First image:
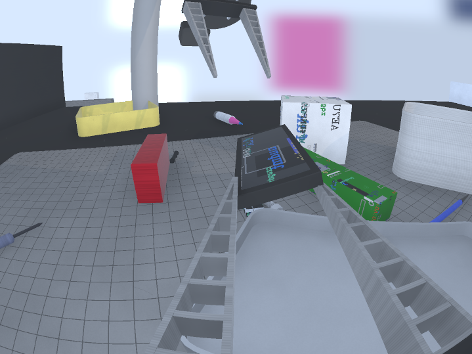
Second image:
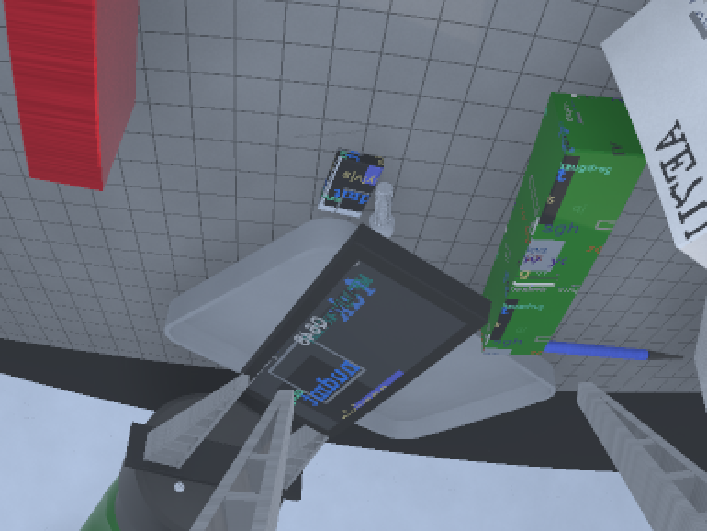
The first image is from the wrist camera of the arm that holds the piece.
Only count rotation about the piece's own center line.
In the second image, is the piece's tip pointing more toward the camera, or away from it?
toward

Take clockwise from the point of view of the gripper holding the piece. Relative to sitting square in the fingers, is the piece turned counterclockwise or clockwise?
counterclockwise

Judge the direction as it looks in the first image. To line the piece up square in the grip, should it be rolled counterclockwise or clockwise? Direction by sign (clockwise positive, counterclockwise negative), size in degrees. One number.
+17

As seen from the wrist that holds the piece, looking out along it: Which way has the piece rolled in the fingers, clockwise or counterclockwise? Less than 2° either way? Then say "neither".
counterclockwise

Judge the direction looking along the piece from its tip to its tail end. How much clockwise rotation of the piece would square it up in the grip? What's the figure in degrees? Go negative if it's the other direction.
-17
